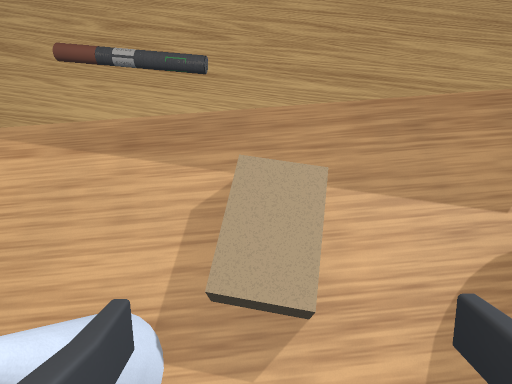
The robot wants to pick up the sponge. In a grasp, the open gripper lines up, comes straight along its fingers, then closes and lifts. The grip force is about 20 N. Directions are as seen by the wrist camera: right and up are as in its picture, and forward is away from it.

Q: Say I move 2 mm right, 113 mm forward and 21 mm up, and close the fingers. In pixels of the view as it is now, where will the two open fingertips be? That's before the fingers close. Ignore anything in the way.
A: (203, 220) and (350, 217)

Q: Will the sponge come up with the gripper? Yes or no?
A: Yes

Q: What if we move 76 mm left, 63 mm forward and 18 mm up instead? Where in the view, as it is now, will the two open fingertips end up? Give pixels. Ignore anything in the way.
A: (21, 235) and (215, 232)

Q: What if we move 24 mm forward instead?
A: (157, 298) and (414, 294)
